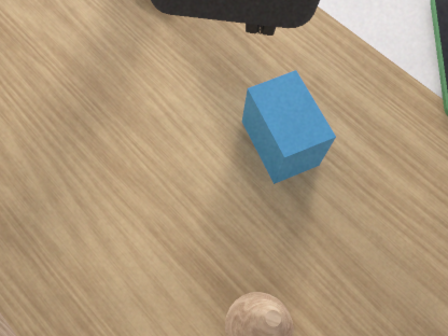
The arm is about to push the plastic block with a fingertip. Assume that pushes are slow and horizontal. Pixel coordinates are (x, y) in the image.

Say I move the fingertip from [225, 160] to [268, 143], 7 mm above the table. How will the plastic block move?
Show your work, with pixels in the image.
In the image, it goes mostly right.
The center of mass is at [284, 128]. Projected to the push's height, it's at [280, 140].
The push's line passes through the center of mass.
Pushing right, through the center of mass, slides it with almost no turn.
Answer: It slides along with almost no turn.
